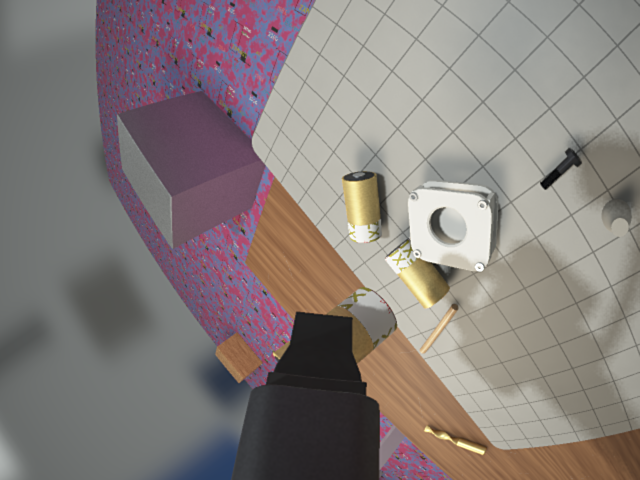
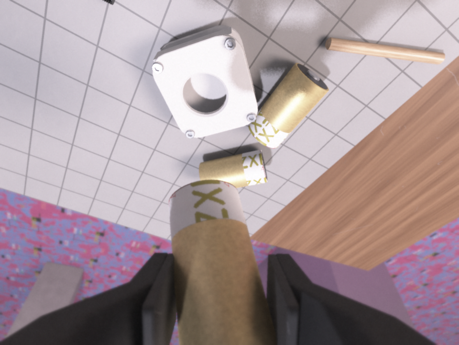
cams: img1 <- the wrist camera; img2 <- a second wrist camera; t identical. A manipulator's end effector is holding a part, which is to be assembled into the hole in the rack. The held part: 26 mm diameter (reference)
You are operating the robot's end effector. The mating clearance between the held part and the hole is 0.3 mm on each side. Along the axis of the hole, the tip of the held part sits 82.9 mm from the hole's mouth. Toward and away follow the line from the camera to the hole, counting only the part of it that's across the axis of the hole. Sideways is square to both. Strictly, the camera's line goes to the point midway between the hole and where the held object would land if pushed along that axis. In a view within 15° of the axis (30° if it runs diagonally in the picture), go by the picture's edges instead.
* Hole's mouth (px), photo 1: (446, 227)
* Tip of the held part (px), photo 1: (377, 309)
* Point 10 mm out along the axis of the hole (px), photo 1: (441, 233)
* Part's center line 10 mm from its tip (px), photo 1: (361, 322)
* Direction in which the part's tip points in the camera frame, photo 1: [0.77, -0.51, 0.39]
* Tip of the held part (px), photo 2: (204, 199)
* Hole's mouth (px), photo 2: (204, 96)
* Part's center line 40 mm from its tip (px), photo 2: (224, 319)
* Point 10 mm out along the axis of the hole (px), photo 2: (203, 104)
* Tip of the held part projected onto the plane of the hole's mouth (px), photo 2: (213, 95)
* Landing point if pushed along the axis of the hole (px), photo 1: (445, 234)
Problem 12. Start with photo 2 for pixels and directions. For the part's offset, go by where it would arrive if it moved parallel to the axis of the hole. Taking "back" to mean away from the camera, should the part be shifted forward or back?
back
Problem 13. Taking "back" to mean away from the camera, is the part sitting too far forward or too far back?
too far forward
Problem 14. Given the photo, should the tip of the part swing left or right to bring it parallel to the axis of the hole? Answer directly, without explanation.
Right
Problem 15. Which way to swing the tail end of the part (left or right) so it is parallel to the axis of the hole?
Left
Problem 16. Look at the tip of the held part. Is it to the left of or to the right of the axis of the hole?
Right
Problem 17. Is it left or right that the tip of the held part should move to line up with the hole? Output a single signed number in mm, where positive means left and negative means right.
5
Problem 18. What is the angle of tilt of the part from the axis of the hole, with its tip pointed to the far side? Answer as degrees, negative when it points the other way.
-8
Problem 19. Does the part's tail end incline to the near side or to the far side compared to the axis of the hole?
Far side
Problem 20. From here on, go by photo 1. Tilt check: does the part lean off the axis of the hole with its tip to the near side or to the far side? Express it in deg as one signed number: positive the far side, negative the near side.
-14
